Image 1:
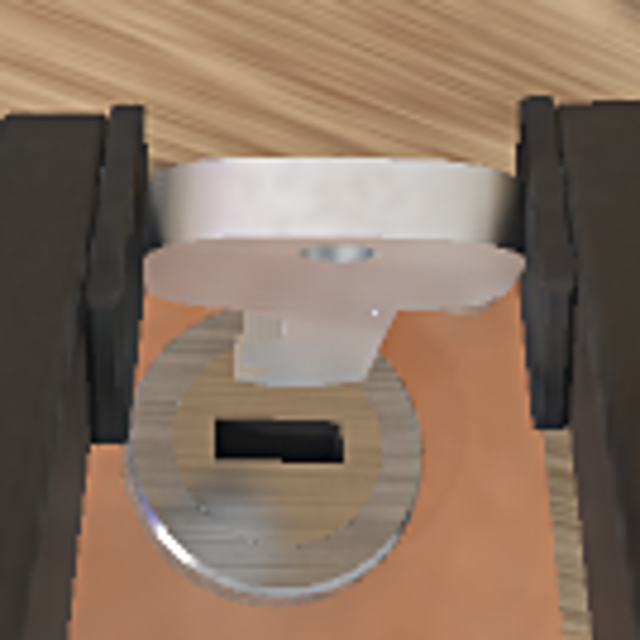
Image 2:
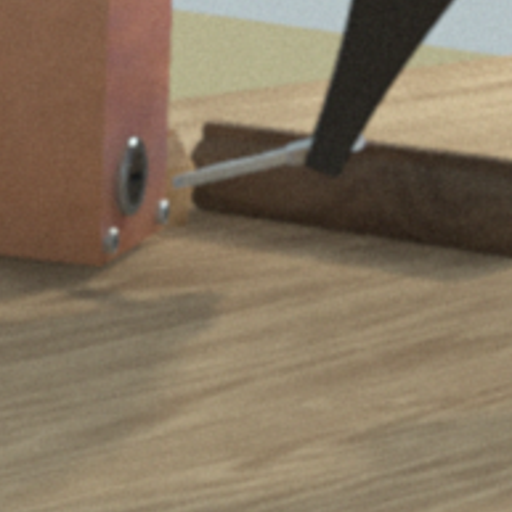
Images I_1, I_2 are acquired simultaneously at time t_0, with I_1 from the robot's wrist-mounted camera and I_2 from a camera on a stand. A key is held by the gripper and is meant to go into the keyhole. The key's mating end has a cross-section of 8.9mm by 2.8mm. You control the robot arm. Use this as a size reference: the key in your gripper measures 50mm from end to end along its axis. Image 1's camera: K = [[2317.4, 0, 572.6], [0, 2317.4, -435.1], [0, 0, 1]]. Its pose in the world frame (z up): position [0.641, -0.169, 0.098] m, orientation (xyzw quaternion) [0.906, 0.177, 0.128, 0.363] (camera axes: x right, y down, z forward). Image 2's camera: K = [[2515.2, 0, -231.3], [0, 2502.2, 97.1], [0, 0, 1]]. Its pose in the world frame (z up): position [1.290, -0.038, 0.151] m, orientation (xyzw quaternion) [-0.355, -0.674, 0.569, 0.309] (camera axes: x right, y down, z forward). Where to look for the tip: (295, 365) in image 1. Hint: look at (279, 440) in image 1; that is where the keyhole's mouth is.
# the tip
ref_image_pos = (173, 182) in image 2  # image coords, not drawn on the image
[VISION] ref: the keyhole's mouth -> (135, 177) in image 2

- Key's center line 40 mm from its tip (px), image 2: (324, 146)
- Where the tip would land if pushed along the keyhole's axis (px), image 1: (263, 432)
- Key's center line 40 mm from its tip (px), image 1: (333, 239)
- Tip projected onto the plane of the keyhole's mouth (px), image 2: (137, 178)
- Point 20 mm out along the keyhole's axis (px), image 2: (209, 184)
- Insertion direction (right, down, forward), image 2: [-0.89, -0.08, 0.44]
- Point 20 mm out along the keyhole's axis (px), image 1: (346, 301)

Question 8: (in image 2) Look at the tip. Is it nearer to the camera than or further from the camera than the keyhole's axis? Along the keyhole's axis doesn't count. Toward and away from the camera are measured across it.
Further
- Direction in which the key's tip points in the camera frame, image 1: [-0.15, 0.47, 0.87]

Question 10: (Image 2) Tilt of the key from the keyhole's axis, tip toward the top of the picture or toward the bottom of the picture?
Down

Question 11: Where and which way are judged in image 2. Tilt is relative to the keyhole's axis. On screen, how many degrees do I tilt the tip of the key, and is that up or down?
19°, up

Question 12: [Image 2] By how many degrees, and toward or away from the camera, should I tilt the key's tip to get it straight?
6 degrees, away from the camera.

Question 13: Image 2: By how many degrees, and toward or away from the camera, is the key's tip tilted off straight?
6 degrees, toward the camera.

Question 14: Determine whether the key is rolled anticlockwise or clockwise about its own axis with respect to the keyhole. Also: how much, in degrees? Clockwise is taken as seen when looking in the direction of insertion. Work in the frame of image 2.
Clockwise, 1 degree
